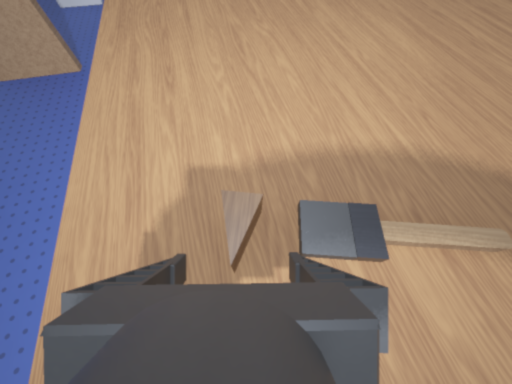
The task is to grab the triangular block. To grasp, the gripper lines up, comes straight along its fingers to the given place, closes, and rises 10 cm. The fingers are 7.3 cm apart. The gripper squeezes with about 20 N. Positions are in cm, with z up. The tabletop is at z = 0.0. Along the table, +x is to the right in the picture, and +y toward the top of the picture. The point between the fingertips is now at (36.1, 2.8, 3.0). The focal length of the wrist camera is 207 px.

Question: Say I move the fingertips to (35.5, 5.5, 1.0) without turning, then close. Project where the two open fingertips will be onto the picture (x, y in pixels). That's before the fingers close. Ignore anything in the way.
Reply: (191, 238) and (276, 237)

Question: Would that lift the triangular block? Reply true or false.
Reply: true
